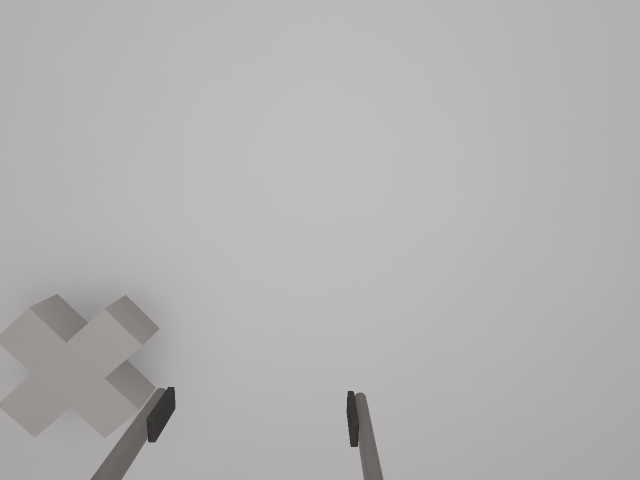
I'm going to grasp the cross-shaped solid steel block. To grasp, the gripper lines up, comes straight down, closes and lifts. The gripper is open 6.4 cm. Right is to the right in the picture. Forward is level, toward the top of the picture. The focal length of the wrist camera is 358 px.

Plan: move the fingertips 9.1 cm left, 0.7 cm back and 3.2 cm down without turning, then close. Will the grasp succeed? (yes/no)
yes

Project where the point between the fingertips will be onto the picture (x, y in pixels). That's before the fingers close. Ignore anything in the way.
[75, 369]

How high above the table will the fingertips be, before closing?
1.4 cm
